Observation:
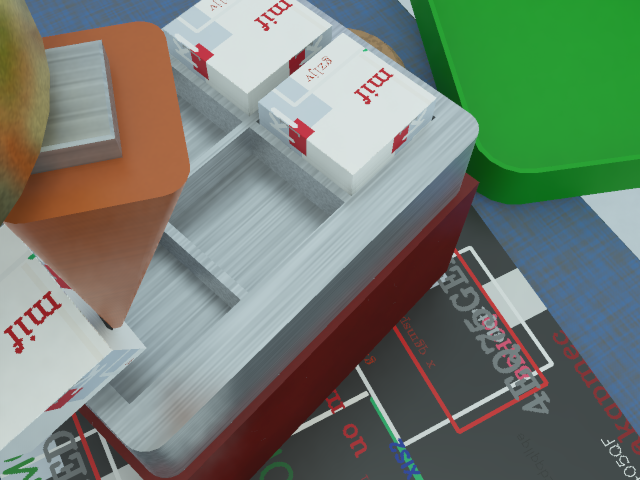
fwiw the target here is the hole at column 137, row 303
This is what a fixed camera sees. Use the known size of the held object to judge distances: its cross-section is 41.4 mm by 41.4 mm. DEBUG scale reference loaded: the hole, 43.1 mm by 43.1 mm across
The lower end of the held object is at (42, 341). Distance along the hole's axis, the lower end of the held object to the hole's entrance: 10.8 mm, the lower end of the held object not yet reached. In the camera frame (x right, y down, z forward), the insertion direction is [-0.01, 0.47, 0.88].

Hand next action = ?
Swing the held object's top 6 degrees right and 21 degrees up in the image, pivoting on its leading end. Turn it 6 degrees counterclockwise, as seen from its top. Move the held object 22 mm right and 16 mm up in the image. Then guide it straight in.

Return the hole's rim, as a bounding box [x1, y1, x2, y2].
[33, 213, 240, 404]

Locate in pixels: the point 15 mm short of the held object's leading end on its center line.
(16, 342)

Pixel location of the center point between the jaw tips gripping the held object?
(8, 344)

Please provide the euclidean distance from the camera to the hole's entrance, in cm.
23.3 cm

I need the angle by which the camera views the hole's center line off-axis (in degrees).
26 degrees

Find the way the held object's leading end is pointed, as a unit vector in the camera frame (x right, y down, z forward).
[0.09, 0.12, 0.99]

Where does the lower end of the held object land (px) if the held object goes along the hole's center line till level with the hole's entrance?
(54, 355)

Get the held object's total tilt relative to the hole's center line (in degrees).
22 degrees
